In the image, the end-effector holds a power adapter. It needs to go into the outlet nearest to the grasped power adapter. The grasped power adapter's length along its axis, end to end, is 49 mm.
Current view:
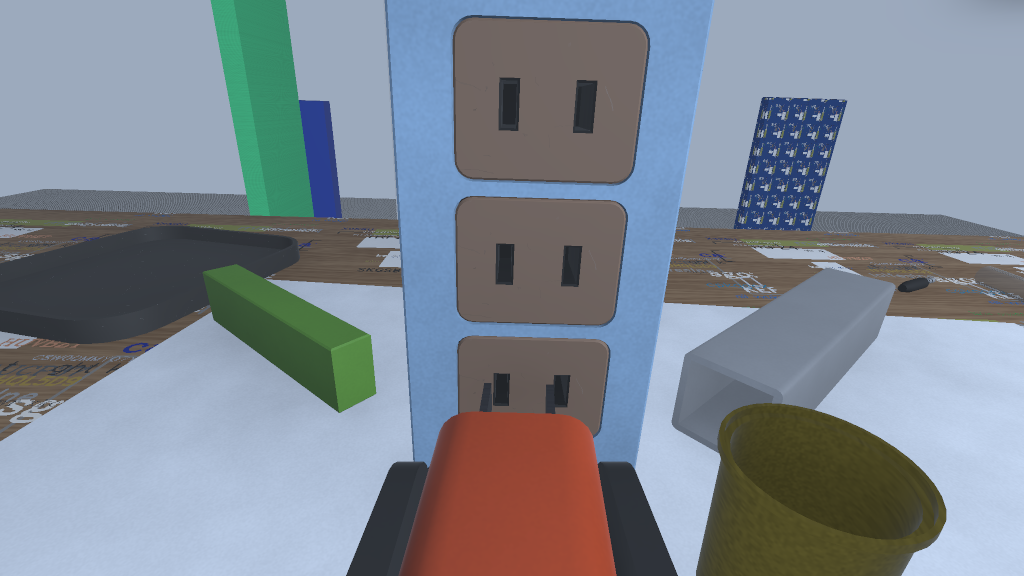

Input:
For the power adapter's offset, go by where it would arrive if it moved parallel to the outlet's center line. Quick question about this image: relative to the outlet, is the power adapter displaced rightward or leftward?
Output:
It's displaced leftward.

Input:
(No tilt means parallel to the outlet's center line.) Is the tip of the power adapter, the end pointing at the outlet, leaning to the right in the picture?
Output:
Yes

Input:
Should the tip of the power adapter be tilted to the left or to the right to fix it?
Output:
The tip should be tilted to the left.

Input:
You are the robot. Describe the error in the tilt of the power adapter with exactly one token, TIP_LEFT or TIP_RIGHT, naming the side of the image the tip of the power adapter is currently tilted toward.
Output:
TIP_RIGHT

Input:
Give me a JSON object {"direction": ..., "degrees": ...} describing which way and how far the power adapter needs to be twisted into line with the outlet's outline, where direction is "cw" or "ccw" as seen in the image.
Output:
{"direction": "cw", "degrees": 2}
